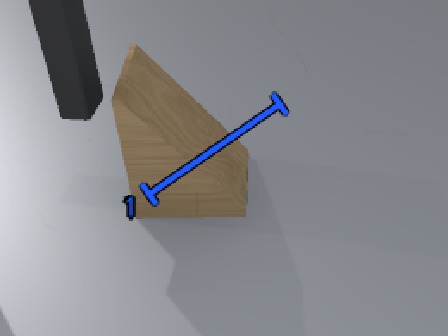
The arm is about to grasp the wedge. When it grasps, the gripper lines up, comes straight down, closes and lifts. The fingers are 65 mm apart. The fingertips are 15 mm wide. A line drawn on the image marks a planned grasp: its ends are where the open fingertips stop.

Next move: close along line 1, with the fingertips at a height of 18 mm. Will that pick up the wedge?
No.
